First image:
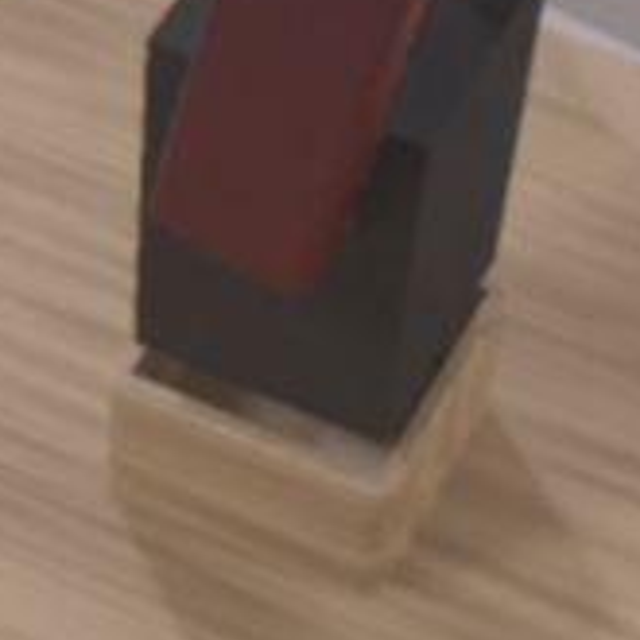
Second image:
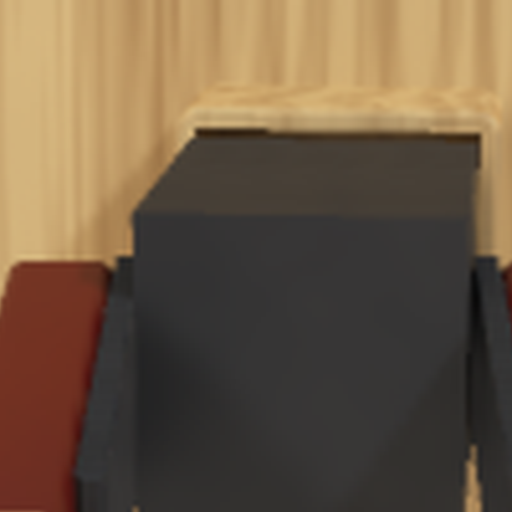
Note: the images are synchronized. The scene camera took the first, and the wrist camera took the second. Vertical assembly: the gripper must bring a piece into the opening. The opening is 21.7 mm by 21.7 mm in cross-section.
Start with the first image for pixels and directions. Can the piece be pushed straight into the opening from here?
Yes. It's lined up and straight, so push it straight in.
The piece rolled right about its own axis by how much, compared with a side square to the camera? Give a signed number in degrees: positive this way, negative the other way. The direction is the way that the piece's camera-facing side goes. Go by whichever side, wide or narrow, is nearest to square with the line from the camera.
-20
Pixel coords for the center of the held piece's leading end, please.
(316, 300)
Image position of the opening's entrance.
(311, 331)
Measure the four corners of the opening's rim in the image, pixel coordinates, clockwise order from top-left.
(249, 195), (490, 290), (378, 476), (128, 373)
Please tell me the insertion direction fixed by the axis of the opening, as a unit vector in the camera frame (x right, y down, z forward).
[-0.02, 0.55, 0.84]
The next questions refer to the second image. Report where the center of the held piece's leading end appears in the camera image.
(332, 281)
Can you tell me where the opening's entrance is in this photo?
(336, 270)
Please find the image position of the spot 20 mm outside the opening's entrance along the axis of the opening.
(318, 326)
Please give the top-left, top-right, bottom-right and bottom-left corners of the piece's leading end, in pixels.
(190, 137), (478, 142), (472, 422), (192, 415)
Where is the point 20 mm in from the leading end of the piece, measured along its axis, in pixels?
(313, 339)
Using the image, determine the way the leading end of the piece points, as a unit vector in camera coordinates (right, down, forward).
[0.08, -0.23, 0.97]
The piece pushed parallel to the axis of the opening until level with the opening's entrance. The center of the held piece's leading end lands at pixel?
(335, 271)
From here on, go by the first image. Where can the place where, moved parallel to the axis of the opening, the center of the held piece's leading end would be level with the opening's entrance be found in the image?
(312, 332)
